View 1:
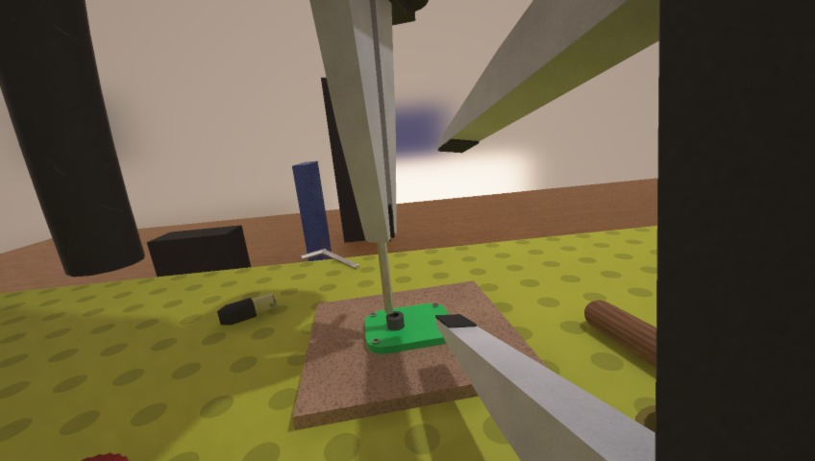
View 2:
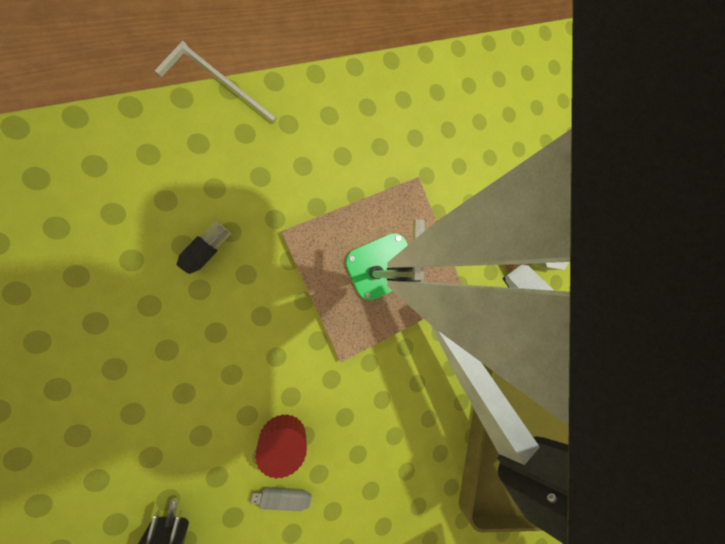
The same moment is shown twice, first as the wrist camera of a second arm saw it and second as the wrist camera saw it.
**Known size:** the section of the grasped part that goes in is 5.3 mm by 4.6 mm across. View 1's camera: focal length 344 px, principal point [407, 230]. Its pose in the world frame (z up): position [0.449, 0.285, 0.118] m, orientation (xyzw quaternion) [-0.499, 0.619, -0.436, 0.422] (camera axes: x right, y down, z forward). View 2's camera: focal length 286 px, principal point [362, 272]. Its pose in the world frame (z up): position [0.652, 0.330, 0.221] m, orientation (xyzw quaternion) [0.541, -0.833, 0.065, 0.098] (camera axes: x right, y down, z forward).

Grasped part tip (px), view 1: [389, 312]
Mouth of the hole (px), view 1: [394, 315]
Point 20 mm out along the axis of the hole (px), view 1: [391, 283]
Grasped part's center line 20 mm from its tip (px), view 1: [385, 280]
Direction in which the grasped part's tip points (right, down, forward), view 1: [0.09, 0.96, 0.26]
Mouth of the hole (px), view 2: [377, 272]
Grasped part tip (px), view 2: [375, 274]
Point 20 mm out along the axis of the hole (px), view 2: [386, 272]
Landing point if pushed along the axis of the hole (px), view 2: [374, 274]
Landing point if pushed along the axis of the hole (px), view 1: [389, 315]
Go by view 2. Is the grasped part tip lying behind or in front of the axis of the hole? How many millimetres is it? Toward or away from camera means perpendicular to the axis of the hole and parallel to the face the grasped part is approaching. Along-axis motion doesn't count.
2.5 mm in front
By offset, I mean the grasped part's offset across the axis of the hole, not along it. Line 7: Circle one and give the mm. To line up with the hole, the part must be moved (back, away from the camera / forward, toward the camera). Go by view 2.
Back, away from the camera, 2.5 mm
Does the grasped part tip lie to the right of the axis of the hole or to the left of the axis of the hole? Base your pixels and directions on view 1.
Left
